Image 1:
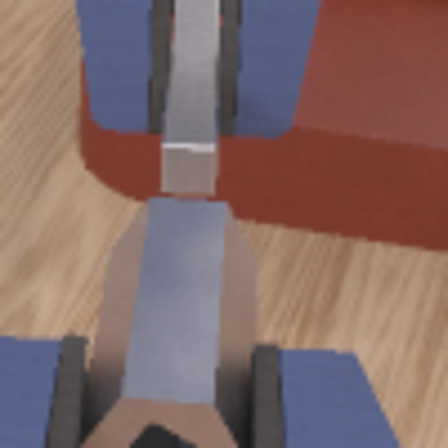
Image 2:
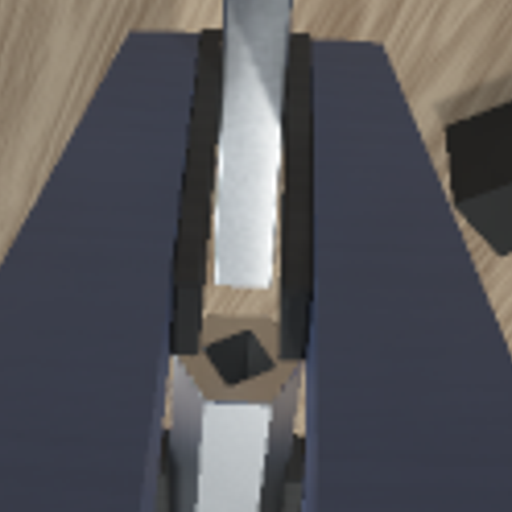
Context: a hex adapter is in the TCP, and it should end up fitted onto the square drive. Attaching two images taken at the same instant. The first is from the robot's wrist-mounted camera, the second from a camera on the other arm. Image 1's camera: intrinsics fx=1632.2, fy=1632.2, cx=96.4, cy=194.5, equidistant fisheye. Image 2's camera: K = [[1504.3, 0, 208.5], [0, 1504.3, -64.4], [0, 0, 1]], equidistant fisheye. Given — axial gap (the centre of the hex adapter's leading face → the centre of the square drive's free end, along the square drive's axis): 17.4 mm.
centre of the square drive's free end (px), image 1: (188, 171)
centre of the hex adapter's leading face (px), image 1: (184, 254)
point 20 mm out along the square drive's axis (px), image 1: (183, 254)
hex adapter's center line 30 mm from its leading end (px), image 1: (167, 422)
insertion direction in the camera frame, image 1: [0.08, -0.44, 0.89]
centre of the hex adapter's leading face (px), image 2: (239, 357)
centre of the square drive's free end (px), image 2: (243, 267)
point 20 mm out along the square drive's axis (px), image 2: (237, 379)
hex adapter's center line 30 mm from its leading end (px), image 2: (226, 491)
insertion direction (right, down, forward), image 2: [0.02, -0.82, -0.57]
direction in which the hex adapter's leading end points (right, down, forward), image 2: [0.04, -0.80, -0.60]
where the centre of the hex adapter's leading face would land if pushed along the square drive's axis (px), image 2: (244, 258)
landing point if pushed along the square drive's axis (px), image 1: (188, 181)

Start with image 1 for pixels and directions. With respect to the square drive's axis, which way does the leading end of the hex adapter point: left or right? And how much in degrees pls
right, 1°

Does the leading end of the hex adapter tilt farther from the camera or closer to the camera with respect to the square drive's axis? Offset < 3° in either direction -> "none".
none

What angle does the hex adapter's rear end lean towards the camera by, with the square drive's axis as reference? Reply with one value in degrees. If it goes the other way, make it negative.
-2

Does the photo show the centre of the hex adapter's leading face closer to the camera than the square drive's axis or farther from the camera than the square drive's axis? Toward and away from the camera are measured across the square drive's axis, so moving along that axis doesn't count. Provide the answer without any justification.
farther

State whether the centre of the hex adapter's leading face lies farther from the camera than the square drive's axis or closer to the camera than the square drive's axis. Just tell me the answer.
farther

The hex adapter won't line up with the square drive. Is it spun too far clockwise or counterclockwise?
It's spun 32° too far clockwise.

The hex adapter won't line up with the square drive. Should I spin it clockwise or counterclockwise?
Spin it 32° counterclockwise.

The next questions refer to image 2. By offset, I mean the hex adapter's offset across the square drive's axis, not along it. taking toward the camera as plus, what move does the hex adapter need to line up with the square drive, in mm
+1 mm

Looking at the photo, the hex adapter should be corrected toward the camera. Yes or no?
Yes
